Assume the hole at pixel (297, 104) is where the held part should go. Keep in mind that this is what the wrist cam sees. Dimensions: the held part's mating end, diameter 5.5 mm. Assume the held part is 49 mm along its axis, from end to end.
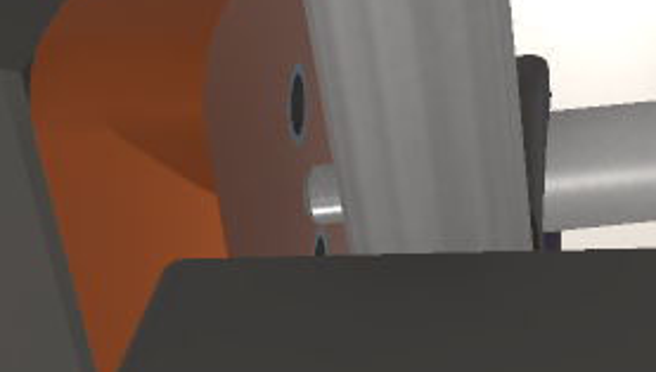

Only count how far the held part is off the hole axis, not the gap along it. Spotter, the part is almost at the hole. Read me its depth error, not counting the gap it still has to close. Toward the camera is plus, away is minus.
+4.8 mm
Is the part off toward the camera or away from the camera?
toward the camera
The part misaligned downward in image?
Yes
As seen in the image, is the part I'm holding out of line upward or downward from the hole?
downward
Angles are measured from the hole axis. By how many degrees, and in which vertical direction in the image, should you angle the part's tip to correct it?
5.9° up
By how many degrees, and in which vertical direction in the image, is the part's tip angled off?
5.9° down
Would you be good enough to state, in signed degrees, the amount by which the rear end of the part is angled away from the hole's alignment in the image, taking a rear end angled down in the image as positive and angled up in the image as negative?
-5.9°
